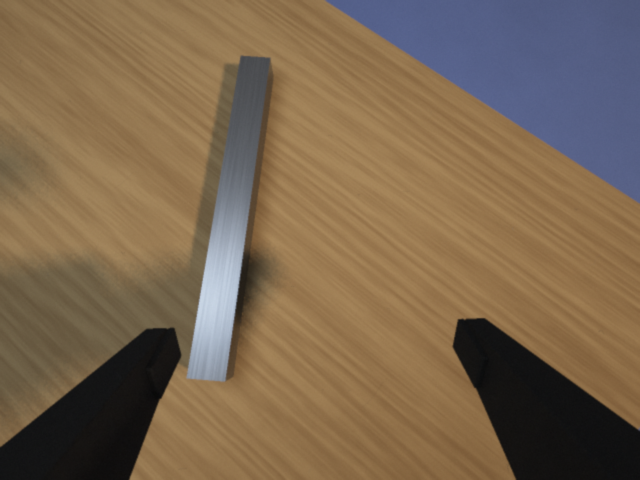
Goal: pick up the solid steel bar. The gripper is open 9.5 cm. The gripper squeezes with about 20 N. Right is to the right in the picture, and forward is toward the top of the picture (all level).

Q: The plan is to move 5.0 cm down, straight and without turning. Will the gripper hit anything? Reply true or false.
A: false

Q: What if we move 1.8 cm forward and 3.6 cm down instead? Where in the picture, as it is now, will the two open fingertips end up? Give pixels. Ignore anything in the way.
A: (213, 297) and (420, 291)

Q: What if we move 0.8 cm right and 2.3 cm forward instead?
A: (206, 275) and (468, 268)

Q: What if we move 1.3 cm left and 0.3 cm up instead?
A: (137, 341) and (420, 332)

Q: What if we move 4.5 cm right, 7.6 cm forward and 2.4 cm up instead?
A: (309, 104) and (591, 98)
